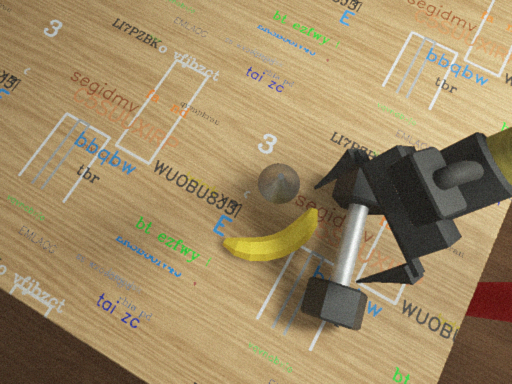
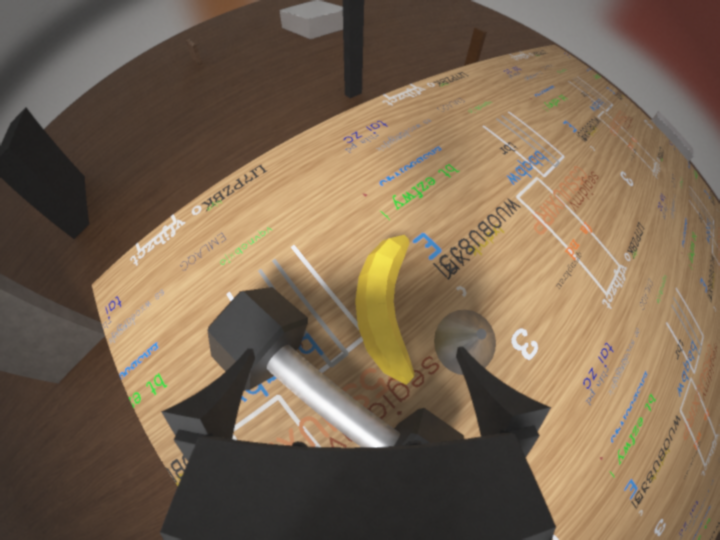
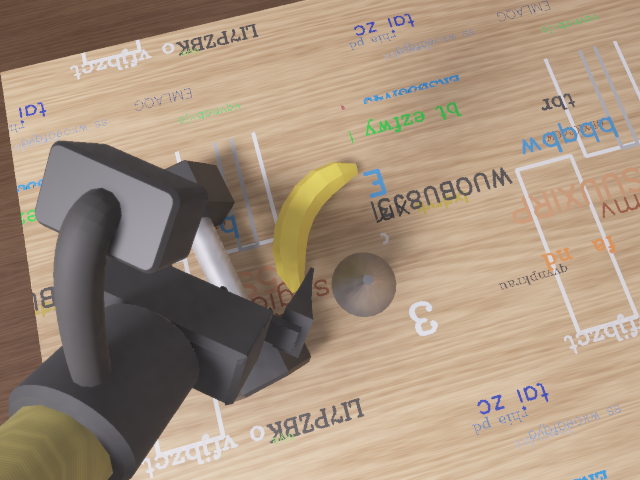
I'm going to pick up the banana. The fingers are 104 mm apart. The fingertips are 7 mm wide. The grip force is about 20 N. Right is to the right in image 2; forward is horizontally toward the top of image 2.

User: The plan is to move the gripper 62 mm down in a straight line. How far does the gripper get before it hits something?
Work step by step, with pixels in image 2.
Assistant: Path of the gripper's tip: [355, 355] to [355, 365]
Height above the table: 95 mm to 33 mm
After 50 mm, a finger hits the dumbbell at [278, 366].
Answer: About 50 mm
